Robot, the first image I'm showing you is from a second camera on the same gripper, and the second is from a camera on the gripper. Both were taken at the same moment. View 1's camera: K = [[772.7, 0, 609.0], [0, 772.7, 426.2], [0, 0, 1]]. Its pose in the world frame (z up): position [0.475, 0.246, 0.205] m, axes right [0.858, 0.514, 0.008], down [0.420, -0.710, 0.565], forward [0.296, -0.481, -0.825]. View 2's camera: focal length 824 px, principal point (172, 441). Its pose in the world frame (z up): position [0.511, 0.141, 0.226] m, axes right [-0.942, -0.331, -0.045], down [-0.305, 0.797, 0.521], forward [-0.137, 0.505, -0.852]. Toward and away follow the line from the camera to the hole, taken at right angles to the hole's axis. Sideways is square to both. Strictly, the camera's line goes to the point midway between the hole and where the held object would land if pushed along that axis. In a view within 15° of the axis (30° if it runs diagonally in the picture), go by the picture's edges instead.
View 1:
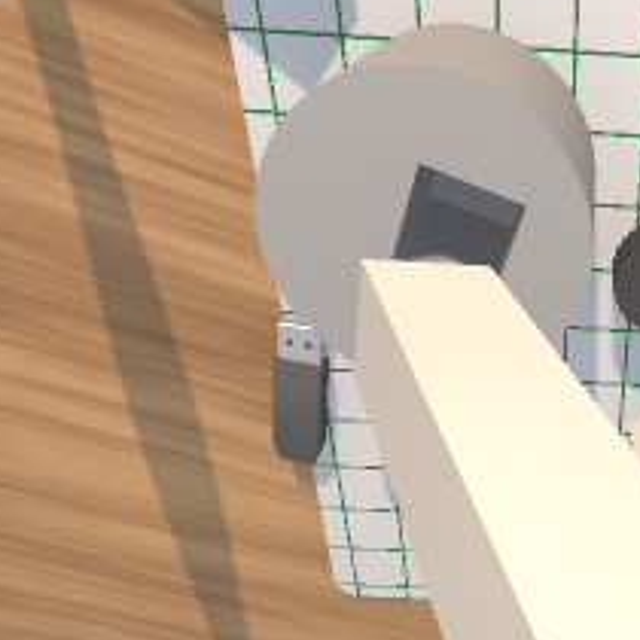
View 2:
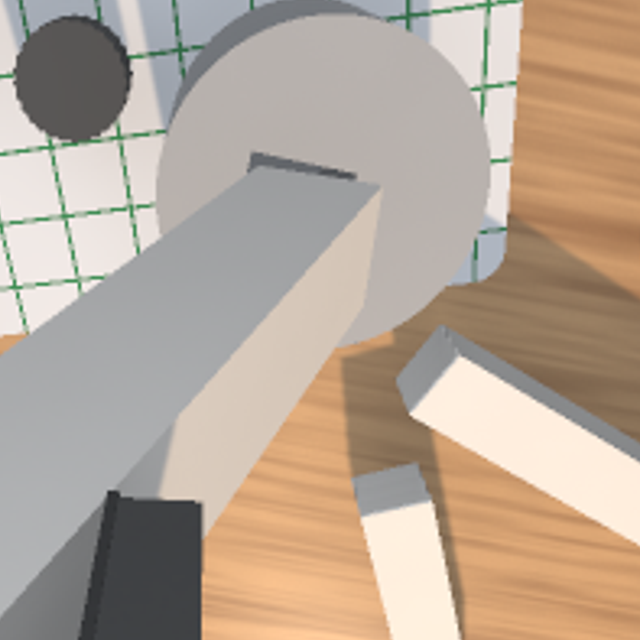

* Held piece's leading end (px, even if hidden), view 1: (421, 320)
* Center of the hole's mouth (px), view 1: (457, 234)
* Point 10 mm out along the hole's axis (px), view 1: (449, 253)
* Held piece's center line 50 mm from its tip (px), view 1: (512, 491)
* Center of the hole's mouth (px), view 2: (290, 215)
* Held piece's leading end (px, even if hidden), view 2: (312, 236)
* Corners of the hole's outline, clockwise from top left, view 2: (251, 151), (357, 174), (325, 275), (226, 254)
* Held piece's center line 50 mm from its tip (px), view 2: (192, 362)
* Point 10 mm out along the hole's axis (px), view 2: (294, 230)
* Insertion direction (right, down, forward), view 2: [0.05, -0.52, 0.85]
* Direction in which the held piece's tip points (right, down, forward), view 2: [0.44, -0.51, 0.74]
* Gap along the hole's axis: 29 mm
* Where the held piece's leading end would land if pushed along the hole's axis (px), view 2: (298, 192)
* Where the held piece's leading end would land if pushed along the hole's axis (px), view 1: (448, 255)

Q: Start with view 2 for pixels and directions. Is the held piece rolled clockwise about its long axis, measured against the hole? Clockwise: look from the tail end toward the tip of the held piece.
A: No

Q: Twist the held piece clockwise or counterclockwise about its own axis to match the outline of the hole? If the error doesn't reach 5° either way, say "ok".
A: Clockwise

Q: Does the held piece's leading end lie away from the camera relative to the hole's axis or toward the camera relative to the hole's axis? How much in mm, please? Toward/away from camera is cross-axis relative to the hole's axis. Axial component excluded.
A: Toward, 4 mm

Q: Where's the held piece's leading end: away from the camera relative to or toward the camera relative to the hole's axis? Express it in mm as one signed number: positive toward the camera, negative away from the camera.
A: 4

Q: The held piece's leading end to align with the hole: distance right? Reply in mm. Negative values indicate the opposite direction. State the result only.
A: -3

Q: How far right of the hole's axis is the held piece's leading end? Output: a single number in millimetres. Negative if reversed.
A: 3

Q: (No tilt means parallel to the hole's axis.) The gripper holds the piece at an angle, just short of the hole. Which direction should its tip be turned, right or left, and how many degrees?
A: Left, 23 degrees

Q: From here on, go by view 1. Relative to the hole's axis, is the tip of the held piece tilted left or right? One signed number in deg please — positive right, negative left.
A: -22

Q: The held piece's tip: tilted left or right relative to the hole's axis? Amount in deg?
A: Left, 22°

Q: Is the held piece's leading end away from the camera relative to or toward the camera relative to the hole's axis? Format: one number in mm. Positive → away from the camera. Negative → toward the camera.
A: 5

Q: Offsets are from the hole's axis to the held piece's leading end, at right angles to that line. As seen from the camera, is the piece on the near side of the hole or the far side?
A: far
